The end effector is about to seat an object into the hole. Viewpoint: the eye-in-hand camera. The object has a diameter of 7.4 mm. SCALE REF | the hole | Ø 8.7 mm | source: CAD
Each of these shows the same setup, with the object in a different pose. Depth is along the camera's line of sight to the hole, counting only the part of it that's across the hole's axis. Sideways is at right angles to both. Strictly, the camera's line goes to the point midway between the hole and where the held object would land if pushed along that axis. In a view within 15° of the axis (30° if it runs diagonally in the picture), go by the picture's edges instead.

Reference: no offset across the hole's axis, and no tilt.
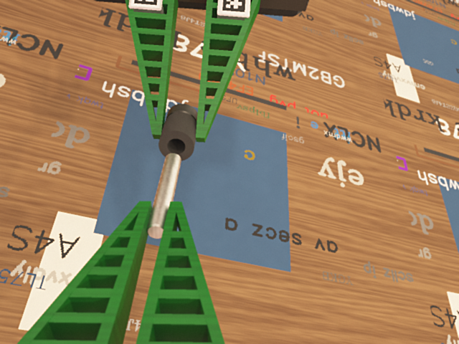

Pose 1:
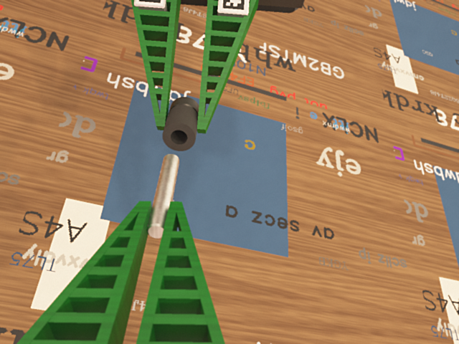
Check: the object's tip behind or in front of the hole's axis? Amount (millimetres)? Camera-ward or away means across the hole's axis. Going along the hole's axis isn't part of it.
3.9 mm in front
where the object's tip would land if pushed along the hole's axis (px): [178, 130]
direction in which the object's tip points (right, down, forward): [-0.01, -0.57, 0.82]

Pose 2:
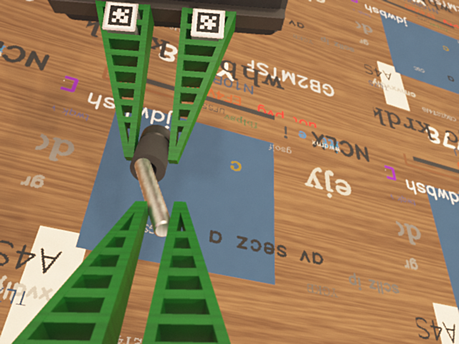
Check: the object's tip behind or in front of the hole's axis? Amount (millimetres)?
6.8 mm in front
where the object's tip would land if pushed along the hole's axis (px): [145, 156]
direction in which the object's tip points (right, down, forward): [-0.33, -0.51, 0.79]
